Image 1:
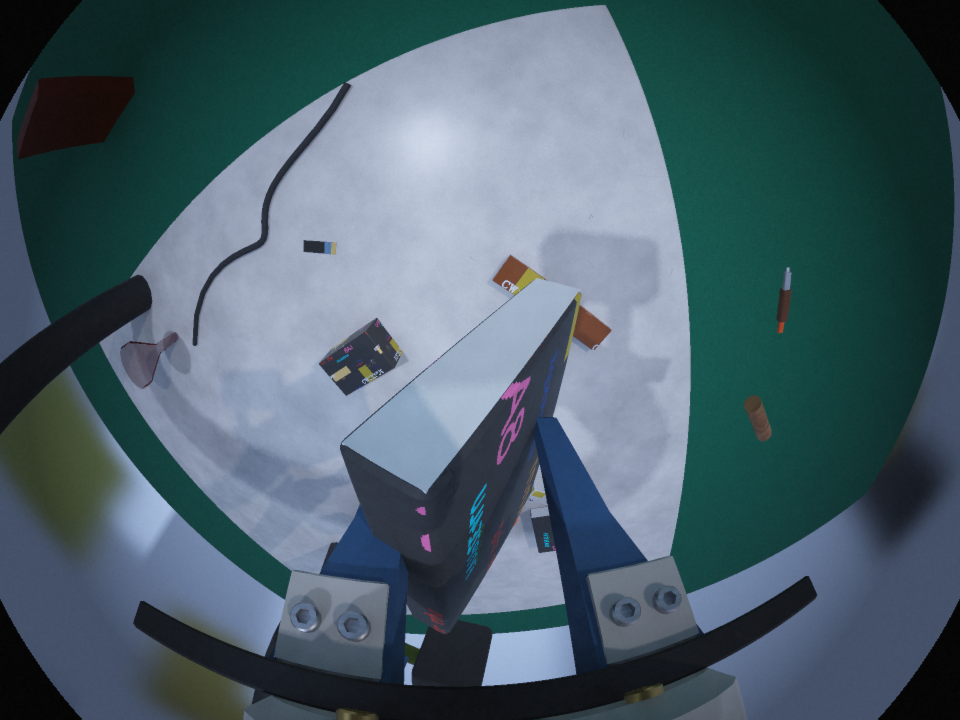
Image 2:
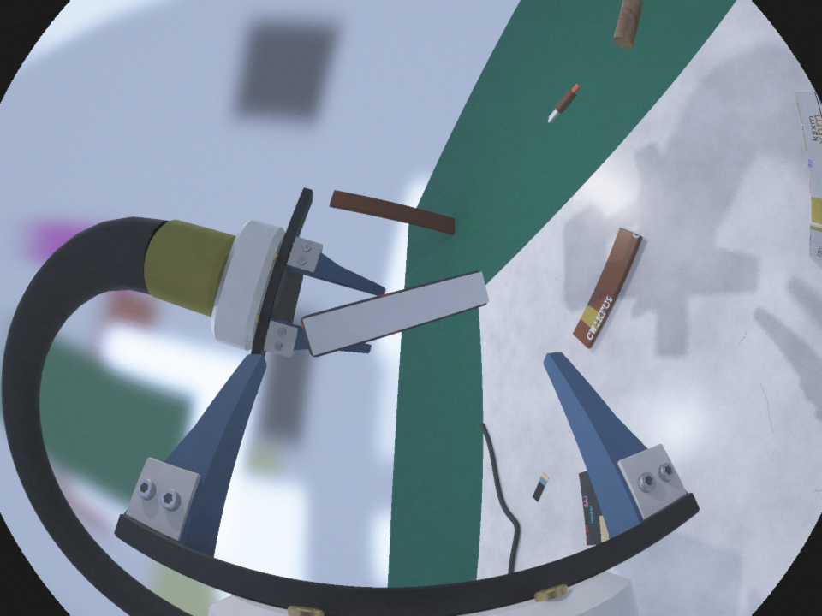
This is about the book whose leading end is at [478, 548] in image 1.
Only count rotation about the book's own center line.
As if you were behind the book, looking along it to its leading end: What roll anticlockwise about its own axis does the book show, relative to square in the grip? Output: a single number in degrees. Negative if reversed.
-31
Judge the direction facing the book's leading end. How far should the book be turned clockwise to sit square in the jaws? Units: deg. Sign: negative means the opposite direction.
31
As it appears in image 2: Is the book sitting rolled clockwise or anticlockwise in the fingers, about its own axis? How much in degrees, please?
Anticlockwise, 31°
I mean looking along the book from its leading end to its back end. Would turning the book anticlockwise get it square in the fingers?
No
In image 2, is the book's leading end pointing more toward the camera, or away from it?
Toward
